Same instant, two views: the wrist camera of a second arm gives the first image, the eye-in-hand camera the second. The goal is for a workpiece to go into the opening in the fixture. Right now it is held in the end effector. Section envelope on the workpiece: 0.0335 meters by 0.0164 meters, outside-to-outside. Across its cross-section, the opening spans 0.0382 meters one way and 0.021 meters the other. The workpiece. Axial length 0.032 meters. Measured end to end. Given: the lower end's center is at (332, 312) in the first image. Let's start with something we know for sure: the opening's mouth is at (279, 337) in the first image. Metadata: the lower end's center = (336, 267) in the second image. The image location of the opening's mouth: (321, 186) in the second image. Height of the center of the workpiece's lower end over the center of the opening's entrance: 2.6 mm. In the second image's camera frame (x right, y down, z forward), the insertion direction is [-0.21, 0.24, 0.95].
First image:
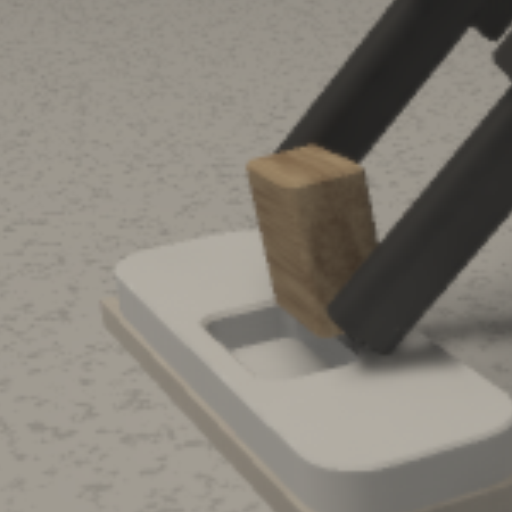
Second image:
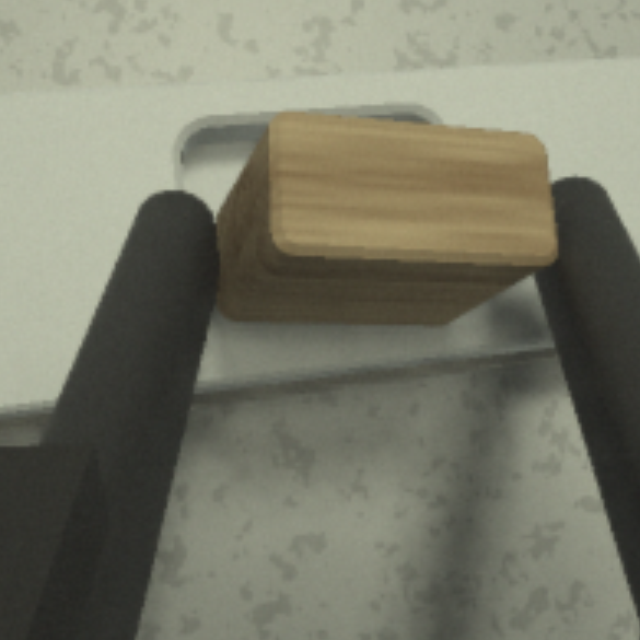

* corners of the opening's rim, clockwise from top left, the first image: (198, 318), (289, 297), (366, 357), (268, 382)
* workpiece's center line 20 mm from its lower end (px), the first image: (313, 219)
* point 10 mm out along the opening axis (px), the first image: (274, 291)
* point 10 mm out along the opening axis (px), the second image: (333, 165)
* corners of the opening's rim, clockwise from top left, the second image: (177, 125), (437, 108), (460, 245), (193, 272)
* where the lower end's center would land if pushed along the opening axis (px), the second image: (333, 271)
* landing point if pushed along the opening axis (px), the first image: (333, 323)

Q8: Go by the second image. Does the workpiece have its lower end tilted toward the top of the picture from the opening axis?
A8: no

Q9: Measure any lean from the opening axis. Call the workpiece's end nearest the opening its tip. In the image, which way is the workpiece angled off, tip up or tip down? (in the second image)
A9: Tip down

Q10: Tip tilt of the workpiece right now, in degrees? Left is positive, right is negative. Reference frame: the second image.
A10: +7°

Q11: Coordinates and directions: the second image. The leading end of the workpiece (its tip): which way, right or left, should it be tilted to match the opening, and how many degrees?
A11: Right, 7°

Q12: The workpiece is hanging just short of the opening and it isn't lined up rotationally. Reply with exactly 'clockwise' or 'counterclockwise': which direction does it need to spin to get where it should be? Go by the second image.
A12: counterclockwise

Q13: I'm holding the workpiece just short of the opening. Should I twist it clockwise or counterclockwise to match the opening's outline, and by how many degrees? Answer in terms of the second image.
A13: Counterclockwise, 6 degrees.

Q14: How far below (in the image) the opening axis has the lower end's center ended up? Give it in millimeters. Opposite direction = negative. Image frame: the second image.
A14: 12.2

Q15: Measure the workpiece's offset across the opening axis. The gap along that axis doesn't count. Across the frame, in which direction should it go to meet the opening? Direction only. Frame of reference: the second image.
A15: left

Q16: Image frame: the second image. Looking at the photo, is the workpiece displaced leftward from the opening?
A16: No

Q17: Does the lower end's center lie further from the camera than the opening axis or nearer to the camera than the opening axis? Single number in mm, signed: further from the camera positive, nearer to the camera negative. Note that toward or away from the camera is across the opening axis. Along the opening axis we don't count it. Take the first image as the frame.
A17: 4.6

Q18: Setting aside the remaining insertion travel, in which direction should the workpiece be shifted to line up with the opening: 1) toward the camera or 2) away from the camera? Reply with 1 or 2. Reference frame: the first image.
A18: 1

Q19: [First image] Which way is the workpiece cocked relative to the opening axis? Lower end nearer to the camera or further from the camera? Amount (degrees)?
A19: 6° nearer

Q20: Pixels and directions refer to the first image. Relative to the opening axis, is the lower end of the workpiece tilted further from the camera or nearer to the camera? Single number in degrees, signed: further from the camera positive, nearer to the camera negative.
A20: -6
